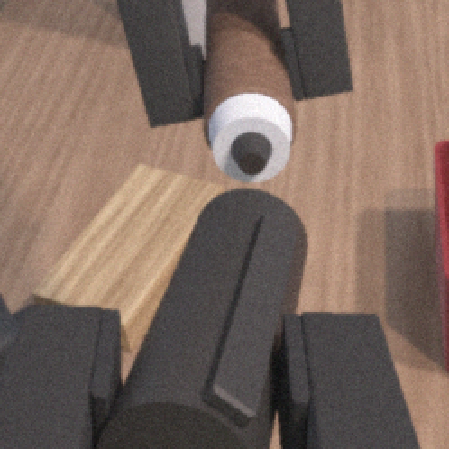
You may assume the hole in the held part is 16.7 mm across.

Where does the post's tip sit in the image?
x=252, y=164
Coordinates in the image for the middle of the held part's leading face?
x=250, y=239
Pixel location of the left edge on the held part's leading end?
x=194, y=237
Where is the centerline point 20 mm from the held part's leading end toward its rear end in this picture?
x=229, y=307
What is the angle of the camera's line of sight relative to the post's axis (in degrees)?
33
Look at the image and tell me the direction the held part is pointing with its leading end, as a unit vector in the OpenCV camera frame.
[0.23, -0.26, 0.94]
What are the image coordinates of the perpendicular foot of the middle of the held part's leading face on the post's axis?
x=256, y=223
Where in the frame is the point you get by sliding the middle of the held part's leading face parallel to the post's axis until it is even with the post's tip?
x=247, y=180
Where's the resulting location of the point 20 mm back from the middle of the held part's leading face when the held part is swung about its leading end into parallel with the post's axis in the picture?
x=255, y=326
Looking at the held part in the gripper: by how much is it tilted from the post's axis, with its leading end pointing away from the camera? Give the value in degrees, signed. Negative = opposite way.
9
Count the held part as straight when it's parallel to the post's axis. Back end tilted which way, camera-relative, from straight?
Toward the camera.
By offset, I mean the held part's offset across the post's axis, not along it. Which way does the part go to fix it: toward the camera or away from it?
Toward the camera, 3 mm.
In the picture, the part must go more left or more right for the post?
More right
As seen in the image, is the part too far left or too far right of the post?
Too far left
